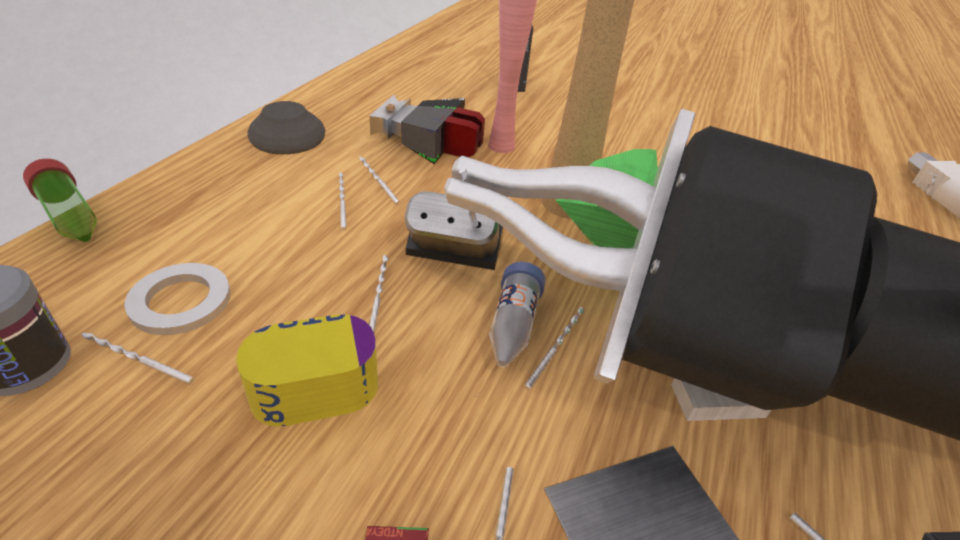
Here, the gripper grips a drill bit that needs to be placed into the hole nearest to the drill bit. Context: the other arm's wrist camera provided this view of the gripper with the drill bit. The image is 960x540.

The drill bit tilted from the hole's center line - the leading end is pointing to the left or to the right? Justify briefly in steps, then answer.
Leading end at (474, 224)
50 mm back along its center line: (464, 178)
If it were straight, that would be at (469, 178)
The difference has a component of 5.0 px to the left
At about 2.53 px/mm, that's 5.0 / 2.53 = 2.0 mm
Its rear end leans asin(2.0 / 50) = 2° that way, so its leading end points to the right
Answer: right
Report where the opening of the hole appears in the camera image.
(478, 224)
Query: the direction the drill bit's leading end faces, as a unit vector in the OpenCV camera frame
[0.08, 0.28, 0.96]
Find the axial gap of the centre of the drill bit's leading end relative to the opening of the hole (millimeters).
2.9
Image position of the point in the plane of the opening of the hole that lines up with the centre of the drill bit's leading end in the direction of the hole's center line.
(475, 226)
